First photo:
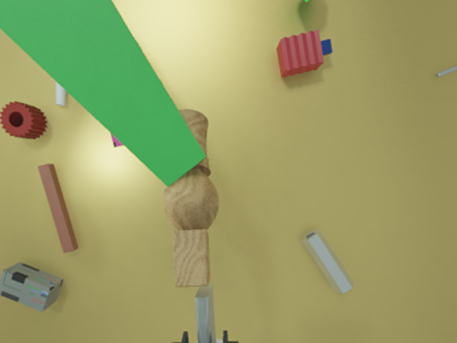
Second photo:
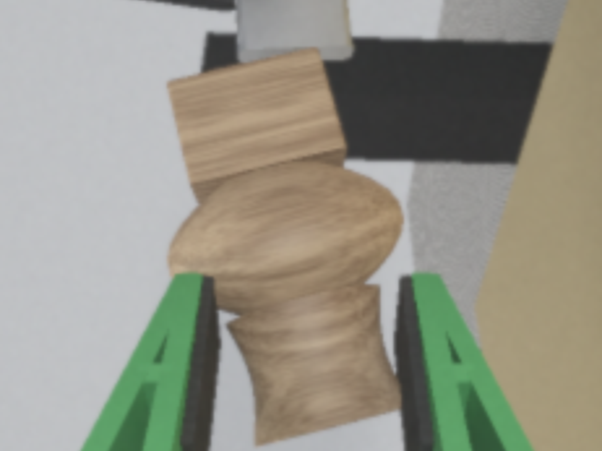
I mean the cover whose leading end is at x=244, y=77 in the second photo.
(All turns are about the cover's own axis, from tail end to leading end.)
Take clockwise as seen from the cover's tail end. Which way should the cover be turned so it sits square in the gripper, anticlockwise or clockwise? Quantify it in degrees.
0°
